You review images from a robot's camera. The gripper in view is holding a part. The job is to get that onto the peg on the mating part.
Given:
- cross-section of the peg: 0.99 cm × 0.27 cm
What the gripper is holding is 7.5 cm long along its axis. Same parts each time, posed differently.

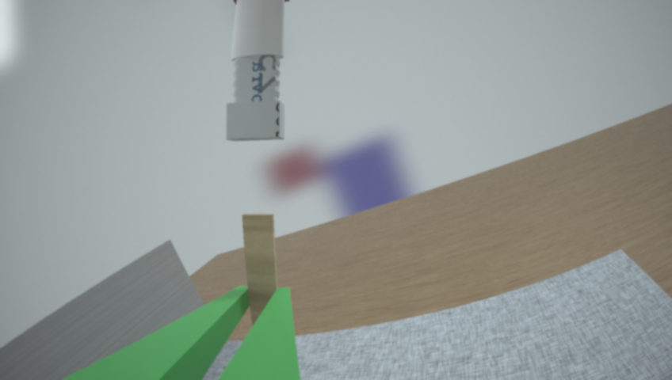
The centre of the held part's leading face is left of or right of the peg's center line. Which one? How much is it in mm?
0 mm

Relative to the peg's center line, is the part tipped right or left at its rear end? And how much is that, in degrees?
0°
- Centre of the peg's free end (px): (257, 214)

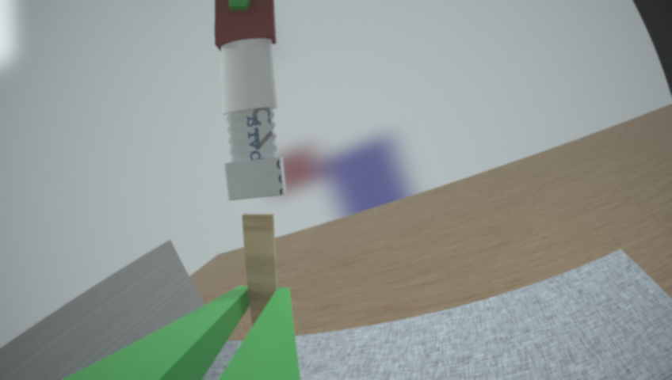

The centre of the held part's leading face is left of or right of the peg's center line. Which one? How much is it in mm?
0 mm

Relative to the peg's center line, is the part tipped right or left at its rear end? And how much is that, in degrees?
5° left
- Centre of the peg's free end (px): (257, 214)

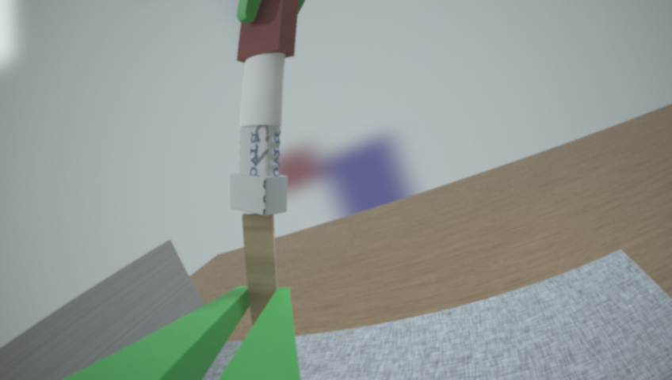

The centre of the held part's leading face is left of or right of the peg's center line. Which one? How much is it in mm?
0 mm

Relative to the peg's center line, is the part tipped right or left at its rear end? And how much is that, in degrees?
3° right
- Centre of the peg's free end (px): (257, 214)

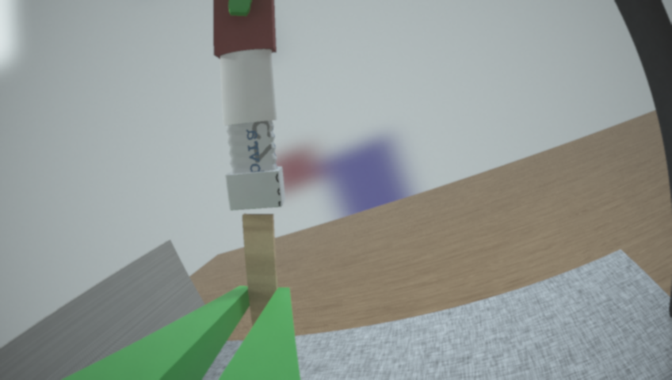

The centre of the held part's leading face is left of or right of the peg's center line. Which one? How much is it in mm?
0 mm

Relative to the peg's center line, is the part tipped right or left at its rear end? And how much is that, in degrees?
5° left
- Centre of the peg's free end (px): (257, 214)

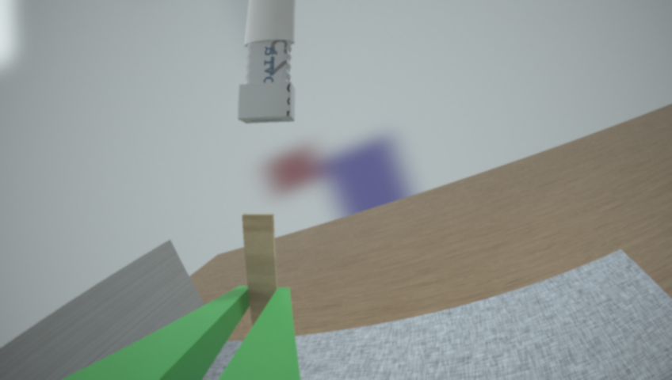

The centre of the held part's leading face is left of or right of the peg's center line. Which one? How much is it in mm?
4 mm right

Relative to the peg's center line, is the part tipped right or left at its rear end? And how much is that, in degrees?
1° right
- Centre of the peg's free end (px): (257, 214)

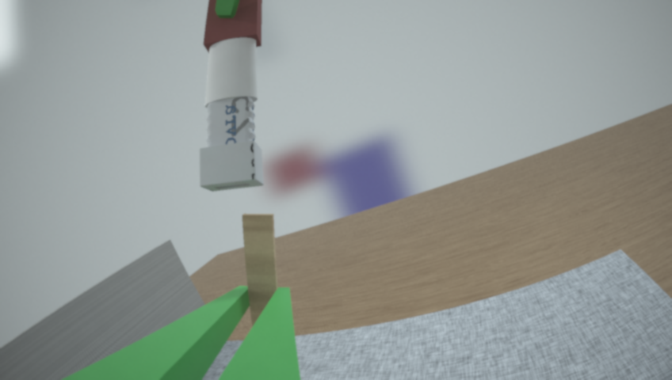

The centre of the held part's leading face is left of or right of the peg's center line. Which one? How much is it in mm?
7 mm left

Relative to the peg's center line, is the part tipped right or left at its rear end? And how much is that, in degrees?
1° left
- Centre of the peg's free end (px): (257, 214)

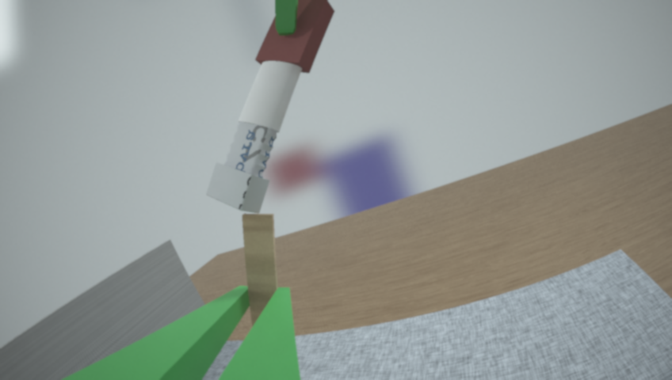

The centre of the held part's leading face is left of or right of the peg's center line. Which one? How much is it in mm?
8 mm left

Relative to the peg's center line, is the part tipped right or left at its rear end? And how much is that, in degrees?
20° right
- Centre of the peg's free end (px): (257, 214)

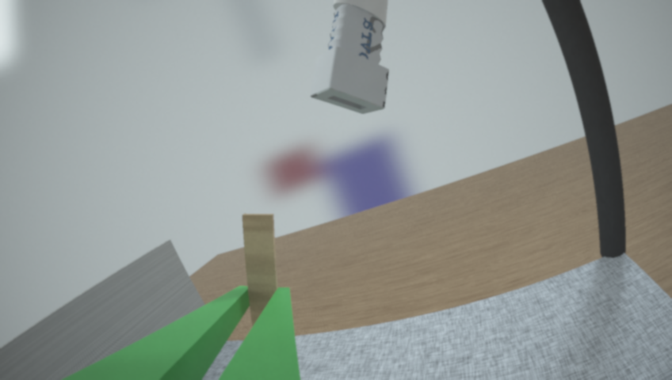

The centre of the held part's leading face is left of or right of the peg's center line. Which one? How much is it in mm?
26 mm right

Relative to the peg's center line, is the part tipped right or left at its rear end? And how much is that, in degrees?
10° right
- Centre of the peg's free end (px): (257, 214)
